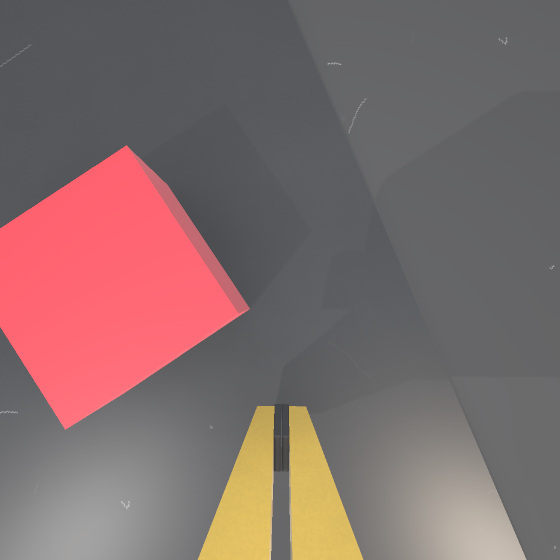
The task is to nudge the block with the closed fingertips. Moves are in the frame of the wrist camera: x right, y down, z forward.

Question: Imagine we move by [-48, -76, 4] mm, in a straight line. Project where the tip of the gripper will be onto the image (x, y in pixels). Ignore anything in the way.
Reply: [131, 178]

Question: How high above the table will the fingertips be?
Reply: 9 mm

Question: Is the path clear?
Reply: No.

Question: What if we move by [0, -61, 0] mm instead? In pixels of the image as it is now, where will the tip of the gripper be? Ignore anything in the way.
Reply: [281, 223]
